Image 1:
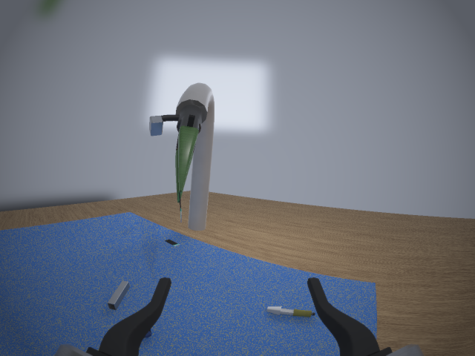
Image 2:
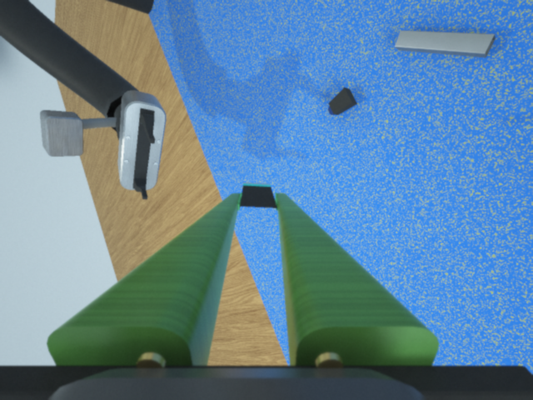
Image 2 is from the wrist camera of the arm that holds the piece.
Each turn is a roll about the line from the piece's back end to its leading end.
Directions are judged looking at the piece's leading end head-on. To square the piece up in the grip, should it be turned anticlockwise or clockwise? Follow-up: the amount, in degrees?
Clockwise, 4°
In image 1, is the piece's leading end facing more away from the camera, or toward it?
Toward
